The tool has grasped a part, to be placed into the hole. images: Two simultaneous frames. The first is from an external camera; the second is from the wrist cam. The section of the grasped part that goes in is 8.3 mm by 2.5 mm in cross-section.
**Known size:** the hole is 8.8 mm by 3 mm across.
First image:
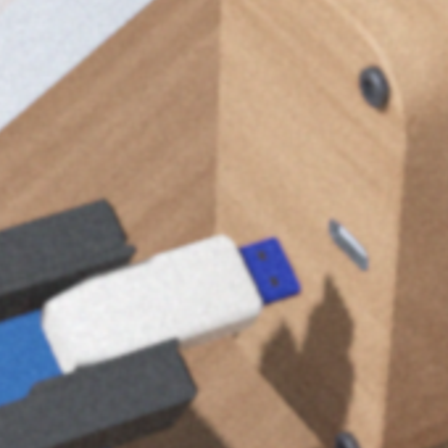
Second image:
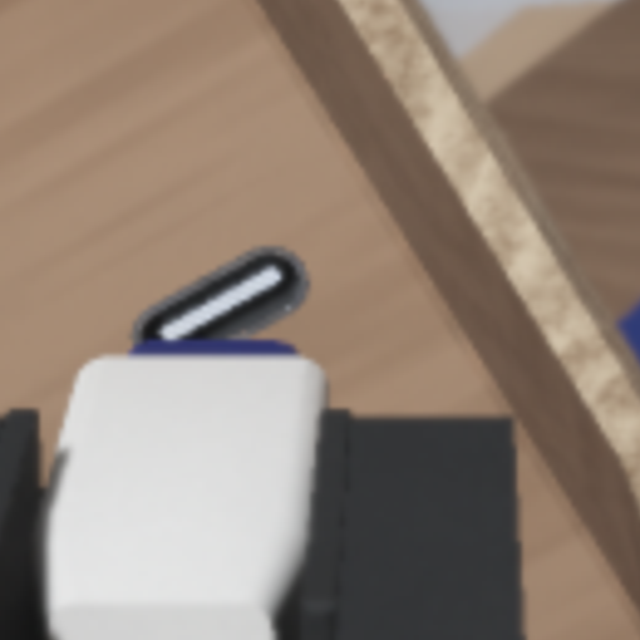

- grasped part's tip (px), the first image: [287, 265]
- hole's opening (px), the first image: [348, 244]
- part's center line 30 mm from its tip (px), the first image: [74, 334]
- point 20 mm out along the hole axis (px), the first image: [210, 292]
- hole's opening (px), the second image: [220, 310]
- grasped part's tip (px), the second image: [214, 363]
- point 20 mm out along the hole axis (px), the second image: [197, 471]
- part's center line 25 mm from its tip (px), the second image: [175, 580]
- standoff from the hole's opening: 0.009 m
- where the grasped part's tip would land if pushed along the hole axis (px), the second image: [223, 293]
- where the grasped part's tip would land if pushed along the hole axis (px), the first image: [351, 243]

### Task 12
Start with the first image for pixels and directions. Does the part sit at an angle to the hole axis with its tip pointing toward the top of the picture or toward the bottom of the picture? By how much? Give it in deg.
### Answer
down, 1°

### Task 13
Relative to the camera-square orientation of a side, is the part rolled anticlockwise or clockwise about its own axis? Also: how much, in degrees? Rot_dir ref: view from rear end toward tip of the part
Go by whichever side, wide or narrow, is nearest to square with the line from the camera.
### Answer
anticlockwise, 17°

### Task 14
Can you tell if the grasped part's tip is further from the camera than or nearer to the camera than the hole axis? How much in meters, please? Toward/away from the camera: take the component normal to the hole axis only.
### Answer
nearer, 0.001 m

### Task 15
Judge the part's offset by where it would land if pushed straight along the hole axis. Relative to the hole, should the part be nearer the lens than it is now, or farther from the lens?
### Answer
Farther

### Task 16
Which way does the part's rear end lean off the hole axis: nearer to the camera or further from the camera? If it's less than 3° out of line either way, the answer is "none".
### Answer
none

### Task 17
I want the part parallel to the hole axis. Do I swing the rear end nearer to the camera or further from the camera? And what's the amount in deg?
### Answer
further, 1°

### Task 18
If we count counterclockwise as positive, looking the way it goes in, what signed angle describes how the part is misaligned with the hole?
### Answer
-30°

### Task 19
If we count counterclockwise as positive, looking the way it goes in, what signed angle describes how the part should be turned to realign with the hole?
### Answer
30°
